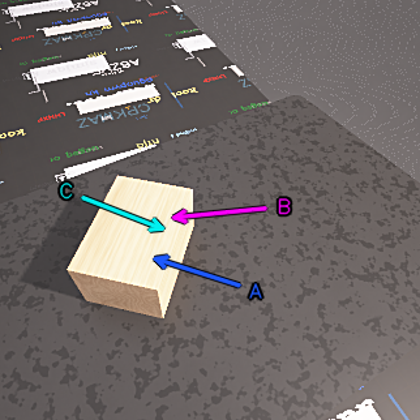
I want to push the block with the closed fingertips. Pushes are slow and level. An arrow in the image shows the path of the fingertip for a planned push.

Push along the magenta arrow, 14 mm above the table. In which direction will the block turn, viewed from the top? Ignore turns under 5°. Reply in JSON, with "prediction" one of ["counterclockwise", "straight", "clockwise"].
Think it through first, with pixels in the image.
The push goes from (265, 208) to (174, 217).
In the image, it goes mostly left.
The center of mass is at (139, 244). Projected to the push's height, it's at (140, 248).
The push's line passes above the center of mass.
Pushing left, above the center of mass, turns it counterclockwise.
Answer: {"prediction": "counterclockwise"}
